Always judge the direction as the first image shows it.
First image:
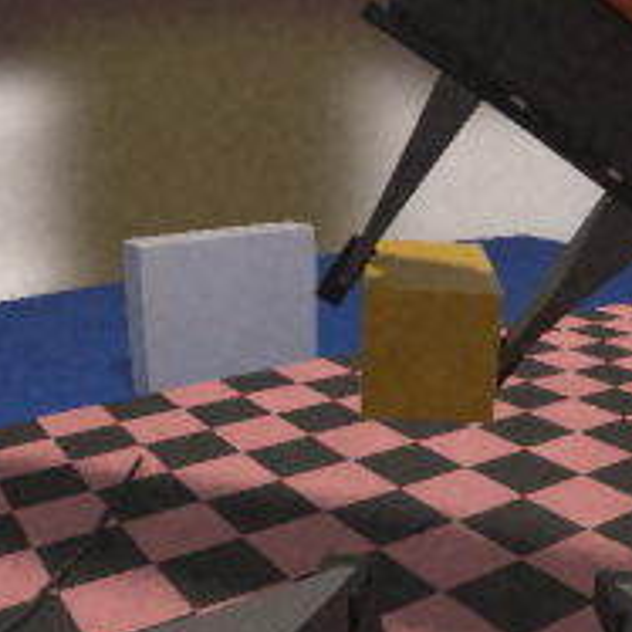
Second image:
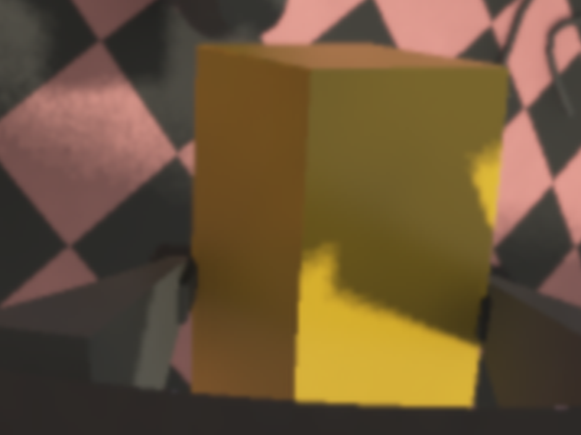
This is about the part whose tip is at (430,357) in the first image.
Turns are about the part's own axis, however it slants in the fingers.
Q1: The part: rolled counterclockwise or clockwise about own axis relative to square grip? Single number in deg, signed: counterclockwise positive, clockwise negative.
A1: 32
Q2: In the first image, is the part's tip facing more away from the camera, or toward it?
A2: toward
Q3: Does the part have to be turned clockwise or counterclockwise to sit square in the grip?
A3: clockwise
